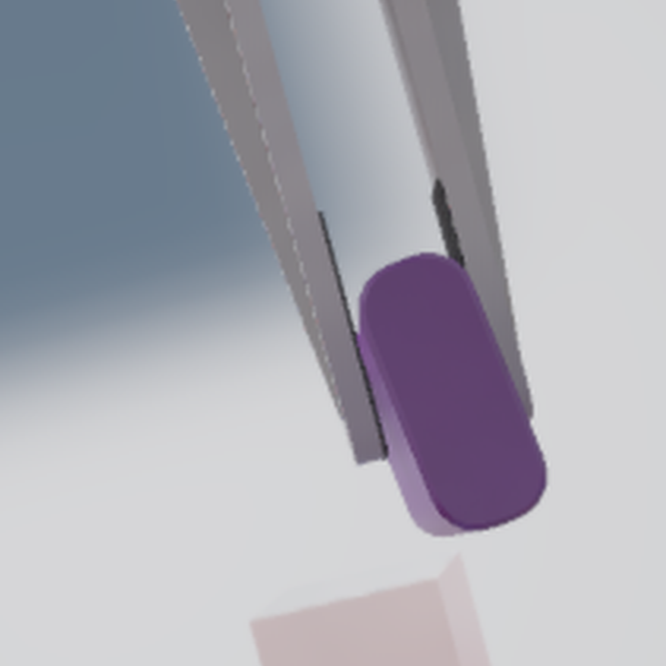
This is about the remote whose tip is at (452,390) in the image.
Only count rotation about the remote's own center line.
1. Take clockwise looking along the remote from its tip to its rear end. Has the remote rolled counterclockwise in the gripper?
yes
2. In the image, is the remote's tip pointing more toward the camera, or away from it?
toward
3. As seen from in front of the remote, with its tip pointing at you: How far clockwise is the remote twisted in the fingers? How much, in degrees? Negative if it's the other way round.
-6
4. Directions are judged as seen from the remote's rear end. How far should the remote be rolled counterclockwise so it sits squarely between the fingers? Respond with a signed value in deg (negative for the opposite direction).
6
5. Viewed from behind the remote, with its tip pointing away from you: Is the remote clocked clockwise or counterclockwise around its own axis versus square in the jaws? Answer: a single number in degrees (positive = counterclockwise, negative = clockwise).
-6
